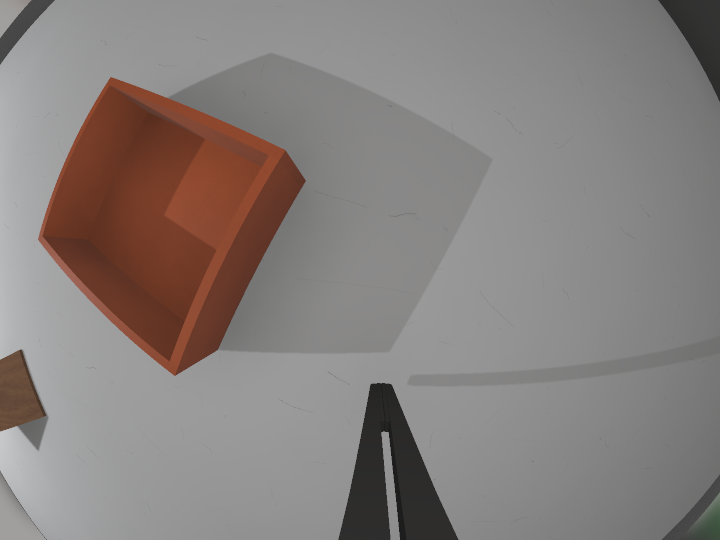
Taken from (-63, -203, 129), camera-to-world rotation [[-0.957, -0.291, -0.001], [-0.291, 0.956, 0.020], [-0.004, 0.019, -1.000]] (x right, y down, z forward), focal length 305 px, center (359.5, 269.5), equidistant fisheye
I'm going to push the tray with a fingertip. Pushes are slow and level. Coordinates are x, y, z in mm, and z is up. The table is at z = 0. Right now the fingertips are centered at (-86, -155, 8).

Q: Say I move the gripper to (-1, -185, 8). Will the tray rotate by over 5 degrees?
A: No

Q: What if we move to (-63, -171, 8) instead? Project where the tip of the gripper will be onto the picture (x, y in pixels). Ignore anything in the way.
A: (338, 338)

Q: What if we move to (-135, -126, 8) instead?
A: (457, 459)

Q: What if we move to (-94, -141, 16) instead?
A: (389, 428)

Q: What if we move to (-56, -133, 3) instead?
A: (301, 407)
